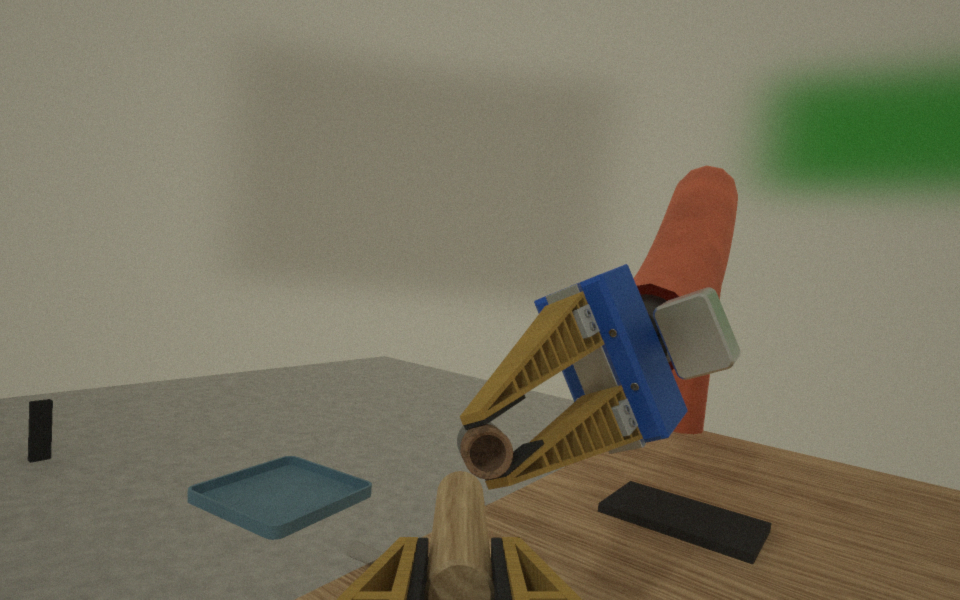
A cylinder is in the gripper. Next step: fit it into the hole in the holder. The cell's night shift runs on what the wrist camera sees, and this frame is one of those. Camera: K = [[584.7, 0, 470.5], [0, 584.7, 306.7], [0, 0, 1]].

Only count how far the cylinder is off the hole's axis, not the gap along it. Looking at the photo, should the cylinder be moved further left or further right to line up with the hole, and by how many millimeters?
Further right, 16.5 mm
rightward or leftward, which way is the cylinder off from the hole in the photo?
leftward
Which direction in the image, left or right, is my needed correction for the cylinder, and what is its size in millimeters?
Right, 16.5 mm
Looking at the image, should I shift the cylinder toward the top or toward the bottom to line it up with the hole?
Shift it toward the top of the image.
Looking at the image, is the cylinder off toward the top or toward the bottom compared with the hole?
It's off toward the bottom of the image.
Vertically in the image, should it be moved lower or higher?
Higher
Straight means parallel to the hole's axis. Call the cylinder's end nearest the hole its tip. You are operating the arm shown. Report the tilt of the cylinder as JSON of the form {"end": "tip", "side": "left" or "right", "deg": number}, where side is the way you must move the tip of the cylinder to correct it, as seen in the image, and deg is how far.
{"end": "tip", "side": "left", "deg": 5}
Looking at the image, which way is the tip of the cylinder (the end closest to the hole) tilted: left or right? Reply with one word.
right
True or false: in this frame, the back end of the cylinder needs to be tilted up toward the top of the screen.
True
